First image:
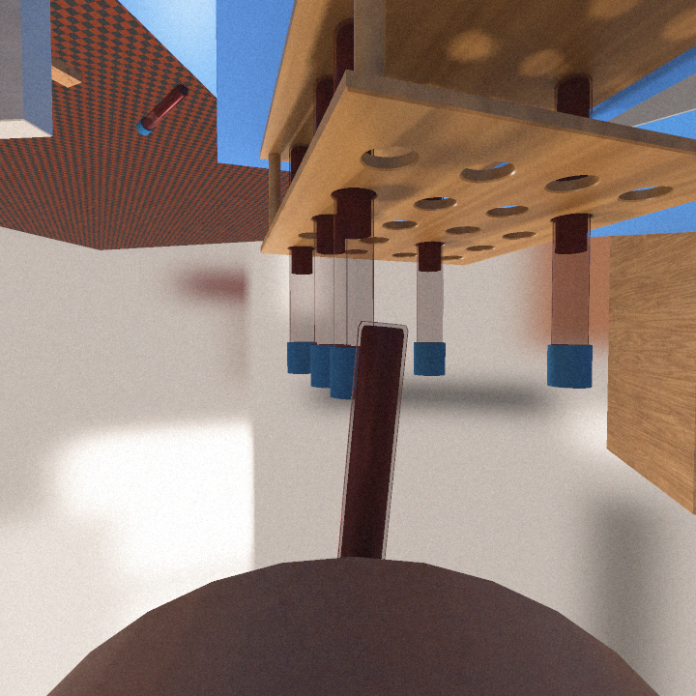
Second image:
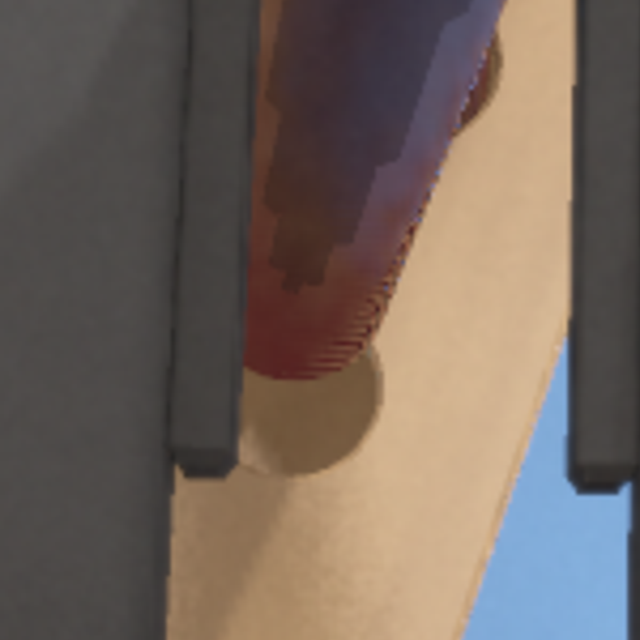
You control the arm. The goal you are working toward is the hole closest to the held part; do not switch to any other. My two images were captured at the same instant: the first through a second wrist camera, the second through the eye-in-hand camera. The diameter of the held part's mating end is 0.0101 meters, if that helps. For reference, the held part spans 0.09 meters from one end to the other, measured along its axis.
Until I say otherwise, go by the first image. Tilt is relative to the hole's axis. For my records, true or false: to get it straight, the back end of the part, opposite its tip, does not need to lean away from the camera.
True
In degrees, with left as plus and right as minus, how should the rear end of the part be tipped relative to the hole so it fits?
-5°
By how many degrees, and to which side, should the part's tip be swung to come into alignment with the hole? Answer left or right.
5 degrees, left
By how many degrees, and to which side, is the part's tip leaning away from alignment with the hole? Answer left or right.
5 degrees, right
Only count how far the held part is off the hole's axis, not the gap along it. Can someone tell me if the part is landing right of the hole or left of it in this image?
It's landing left of it.
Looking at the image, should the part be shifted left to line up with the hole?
No
